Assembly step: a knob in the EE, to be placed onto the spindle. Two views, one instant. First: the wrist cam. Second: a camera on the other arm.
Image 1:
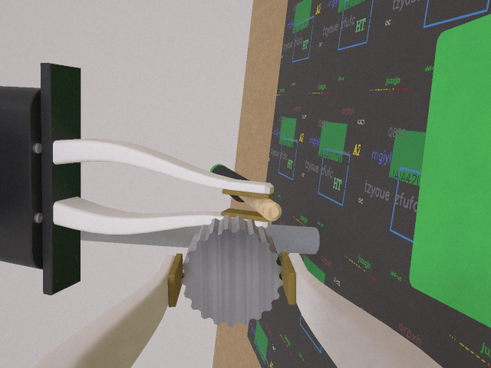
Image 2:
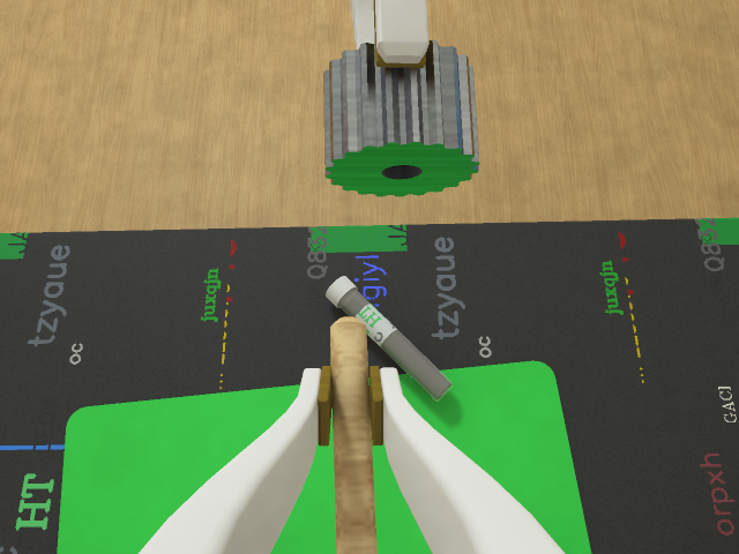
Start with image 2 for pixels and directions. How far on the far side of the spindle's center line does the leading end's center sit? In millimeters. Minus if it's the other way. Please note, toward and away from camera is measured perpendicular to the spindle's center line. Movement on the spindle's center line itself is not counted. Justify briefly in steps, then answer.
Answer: Image 2: leading end at (401,172), spindle at (347,319)
Image 1: leading end at (232,258), spindle at (273,212)
Let g be the gap along the axis, d the offset away from image 2's camera, and s the offset to the right in image 2
s ≈ 12.8 mm
In image 2 it looks 28.9 mm out along the axis: 0.95 g - 0.32 d + 0.01 s = 28.9
In image 1 it looks -2.5 mm out along the axis: 0.32 g + 0.82 d + 0.48 s = -2.5
Solving: g = 23.6 mm, d = -19.8 mm
Answer: -19.8

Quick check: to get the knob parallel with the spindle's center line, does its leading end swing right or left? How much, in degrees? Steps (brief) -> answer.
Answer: Leading end at (401,172)
20 mm back along its center line: (398,80)
If it were straight, that would be at (395,89)
The difference has a component of 2.3 px right
At about 4.83 px/mm, that's 2.3 / 4.83 = 0.5 mm
Its back end leans asin(0.5 / 20) = 1° that way, so its leading end points left
Answer: 1° right

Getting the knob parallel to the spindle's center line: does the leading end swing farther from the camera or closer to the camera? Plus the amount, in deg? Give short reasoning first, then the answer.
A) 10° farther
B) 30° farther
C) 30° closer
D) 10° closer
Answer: Leading end at (401,172)
20 mm back along its center line: (398,80)
If it were straight, that would be at (395,89)
The difference has a component of 10.5 px closer to the camera
At about 3.03 px/mm, that's 10.5 / 3.03 = 3.5 mm
Its back end leans asin(3.5 / 20) = 10° that way, so its leading end points farther from the camera
Answer: D
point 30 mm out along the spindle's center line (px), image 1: (297,229)
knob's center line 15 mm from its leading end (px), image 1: (232,272)
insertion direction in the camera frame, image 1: [-0.21, -0.13, 0.97]
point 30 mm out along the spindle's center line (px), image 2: (343,195)
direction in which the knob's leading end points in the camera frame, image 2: [0.03, 0.98, -0.21]
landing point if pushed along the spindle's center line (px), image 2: (410,282)
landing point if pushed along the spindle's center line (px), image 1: (221,241)
